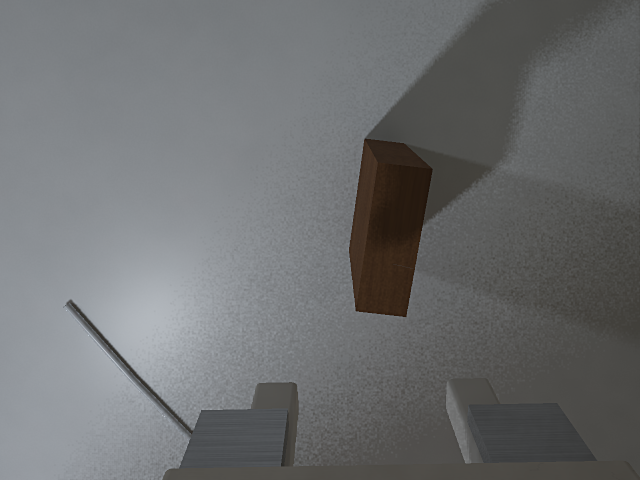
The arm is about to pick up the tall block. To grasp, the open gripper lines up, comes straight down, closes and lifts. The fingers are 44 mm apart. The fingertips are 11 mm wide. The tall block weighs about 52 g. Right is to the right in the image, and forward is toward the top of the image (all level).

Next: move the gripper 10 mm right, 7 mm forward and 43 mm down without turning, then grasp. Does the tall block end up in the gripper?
No
